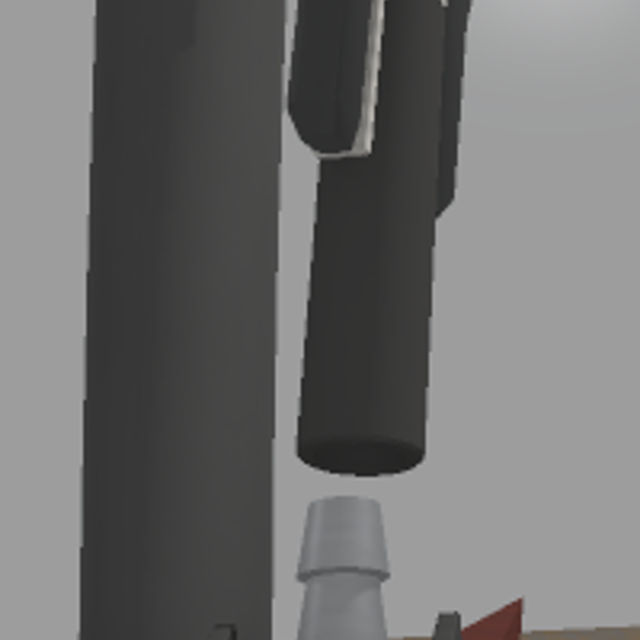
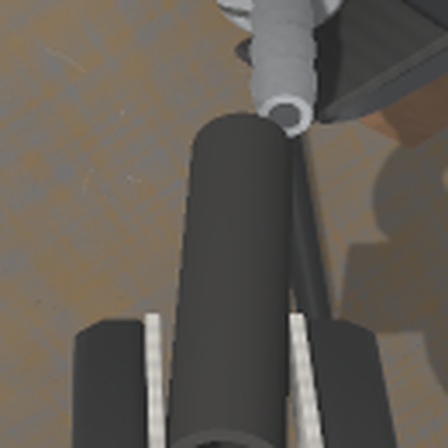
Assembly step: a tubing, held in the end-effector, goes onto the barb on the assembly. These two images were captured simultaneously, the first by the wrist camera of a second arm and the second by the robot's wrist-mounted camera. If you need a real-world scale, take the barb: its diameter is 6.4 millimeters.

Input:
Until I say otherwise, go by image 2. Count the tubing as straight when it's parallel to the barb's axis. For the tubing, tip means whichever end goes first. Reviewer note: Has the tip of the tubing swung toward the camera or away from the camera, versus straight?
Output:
The tip has swung 2.2° away from the camera.

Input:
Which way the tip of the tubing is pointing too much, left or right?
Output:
It points too much to the right.

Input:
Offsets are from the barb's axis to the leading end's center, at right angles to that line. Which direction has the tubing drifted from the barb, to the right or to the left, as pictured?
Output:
It has drifted to the left.
